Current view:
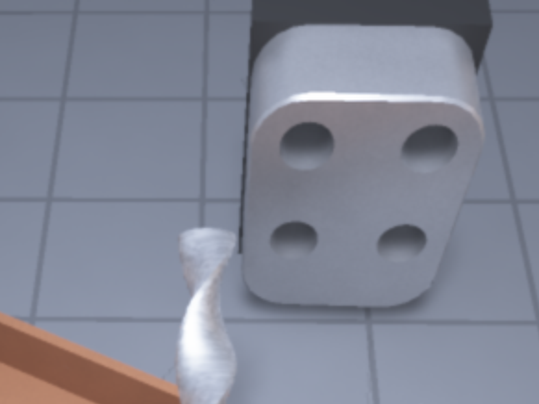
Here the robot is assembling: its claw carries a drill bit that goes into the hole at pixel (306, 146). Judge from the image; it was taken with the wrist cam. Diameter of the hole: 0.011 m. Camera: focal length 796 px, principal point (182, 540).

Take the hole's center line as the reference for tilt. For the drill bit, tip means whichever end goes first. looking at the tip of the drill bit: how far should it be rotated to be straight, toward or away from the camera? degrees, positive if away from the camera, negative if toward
+7°
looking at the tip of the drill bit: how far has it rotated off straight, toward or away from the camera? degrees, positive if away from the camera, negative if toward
-7°
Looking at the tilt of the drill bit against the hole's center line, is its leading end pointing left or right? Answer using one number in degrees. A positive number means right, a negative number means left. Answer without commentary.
-2
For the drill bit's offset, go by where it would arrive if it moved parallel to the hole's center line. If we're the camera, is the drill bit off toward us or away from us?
toward us
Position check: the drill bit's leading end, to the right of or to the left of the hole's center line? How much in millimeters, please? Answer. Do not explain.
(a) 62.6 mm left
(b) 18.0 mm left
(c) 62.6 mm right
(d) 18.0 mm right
b
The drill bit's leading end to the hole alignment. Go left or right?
right
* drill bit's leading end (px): (207, 237)
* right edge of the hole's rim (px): (334, 146)
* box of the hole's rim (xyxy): [279, 122, 334, 169]
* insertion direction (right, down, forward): [0.06, -0.90, 0.43]
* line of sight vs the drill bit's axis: 50 degrees
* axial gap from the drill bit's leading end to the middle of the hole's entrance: 34.6 mm
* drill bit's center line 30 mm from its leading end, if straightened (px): (198, 377)
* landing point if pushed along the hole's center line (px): (215, 105)
